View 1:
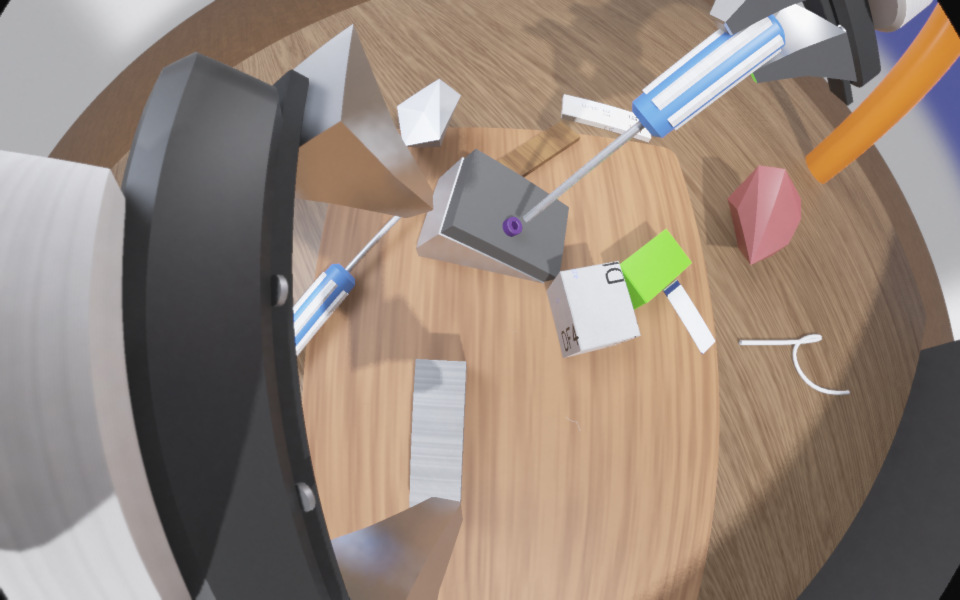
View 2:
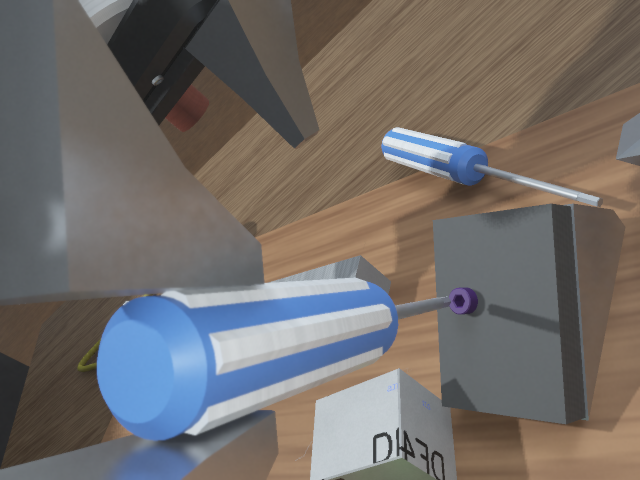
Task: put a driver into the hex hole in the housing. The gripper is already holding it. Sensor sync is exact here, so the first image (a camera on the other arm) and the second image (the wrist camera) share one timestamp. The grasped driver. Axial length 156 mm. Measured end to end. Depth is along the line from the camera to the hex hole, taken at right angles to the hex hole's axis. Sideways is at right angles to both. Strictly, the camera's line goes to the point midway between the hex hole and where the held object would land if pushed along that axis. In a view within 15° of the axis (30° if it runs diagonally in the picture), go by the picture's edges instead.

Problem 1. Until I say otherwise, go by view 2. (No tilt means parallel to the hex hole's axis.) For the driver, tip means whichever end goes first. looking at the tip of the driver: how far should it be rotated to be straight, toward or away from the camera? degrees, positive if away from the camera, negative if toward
-22°
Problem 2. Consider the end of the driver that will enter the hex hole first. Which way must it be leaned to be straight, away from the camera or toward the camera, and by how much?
Toward the camera, 22°
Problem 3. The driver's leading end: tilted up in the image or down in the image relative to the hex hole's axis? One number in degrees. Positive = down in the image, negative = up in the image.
-3
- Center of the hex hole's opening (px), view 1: (515,225)
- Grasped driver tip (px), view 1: (525,219)
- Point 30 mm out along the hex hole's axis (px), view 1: (554,207)
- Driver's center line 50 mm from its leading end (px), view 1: (599,158)
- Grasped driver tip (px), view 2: (446,301)
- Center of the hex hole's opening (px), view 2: (458,301)
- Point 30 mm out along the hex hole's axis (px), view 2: (405,304)
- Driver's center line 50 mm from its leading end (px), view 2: (399,312)
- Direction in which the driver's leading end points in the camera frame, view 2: [0.45, 0.03, 0.89]
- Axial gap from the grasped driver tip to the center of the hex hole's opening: 8 mm
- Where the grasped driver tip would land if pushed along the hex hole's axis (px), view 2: (460,300)
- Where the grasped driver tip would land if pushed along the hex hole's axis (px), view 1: (515,224)
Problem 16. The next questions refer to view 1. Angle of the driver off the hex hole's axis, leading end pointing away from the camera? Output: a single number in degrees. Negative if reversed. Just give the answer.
-17
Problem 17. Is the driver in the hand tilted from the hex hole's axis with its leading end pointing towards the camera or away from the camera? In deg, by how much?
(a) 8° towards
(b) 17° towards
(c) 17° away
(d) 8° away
b
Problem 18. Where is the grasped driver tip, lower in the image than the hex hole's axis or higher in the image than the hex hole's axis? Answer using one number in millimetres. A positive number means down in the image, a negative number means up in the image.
0
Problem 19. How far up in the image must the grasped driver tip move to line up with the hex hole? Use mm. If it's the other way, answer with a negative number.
0
